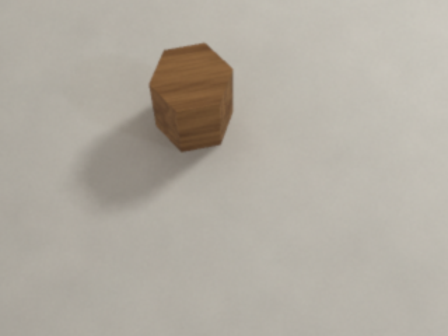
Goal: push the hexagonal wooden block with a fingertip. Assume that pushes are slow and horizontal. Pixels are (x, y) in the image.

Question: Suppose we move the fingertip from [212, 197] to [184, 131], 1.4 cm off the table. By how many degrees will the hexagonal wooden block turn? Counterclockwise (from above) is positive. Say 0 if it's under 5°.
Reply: -15
